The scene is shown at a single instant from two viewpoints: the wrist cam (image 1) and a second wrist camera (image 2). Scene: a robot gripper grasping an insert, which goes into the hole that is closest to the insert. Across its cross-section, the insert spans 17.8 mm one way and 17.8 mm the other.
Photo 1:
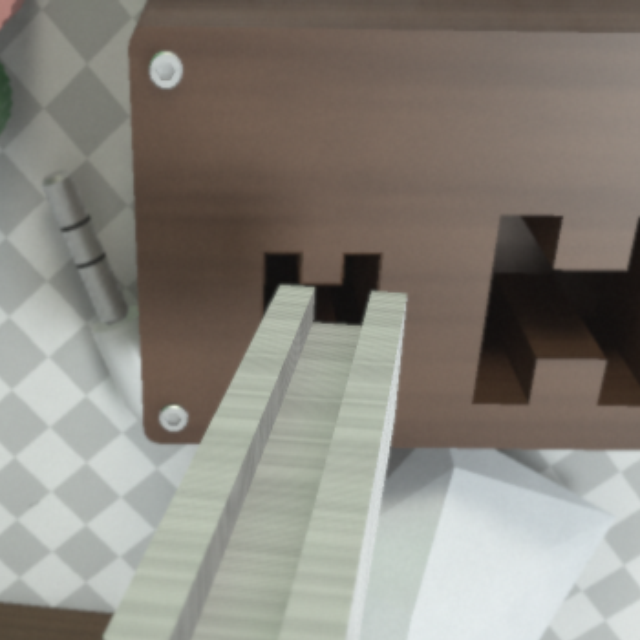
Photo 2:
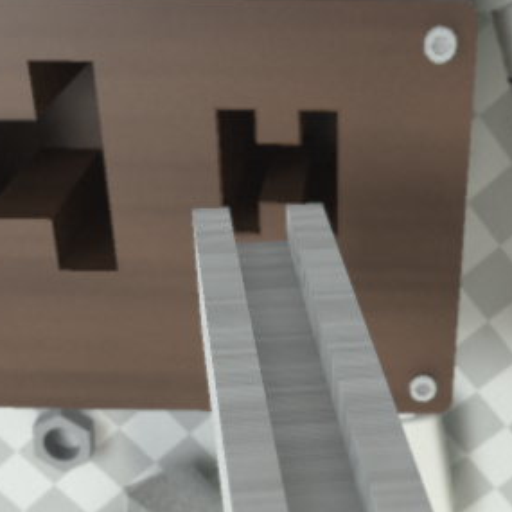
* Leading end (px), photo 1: (339, 351)
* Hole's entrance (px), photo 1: (319, 311)
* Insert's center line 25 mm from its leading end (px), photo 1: (319, 414)
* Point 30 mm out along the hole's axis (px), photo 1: (329, 385)
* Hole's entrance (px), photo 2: (279, 174)
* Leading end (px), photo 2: (259, 268)
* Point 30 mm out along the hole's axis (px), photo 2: (265, 235)
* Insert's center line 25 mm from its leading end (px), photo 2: (278, 348)
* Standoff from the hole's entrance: 29.1 mm
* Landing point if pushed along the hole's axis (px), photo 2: (273, 206)
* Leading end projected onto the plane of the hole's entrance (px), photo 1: (327, 282)
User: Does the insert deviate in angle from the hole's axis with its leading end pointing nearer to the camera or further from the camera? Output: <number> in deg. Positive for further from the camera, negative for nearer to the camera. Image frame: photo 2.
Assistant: -0.9
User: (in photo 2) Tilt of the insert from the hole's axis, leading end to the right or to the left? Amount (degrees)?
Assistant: 10.0° left
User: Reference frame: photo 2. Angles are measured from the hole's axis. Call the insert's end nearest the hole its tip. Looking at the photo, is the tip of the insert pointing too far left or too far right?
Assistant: It's pointing too far left.
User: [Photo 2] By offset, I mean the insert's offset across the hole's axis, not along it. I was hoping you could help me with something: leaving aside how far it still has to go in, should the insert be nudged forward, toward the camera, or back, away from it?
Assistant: forward
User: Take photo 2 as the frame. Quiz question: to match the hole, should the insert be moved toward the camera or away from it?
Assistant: Toward it
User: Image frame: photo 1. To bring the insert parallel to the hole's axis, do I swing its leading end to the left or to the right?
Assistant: Left
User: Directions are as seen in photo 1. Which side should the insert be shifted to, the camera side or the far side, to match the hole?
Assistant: The far side, 4.5 mm.
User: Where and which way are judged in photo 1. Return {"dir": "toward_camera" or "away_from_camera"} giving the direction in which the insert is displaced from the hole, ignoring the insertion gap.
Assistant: {"dir": "toward_camera"}
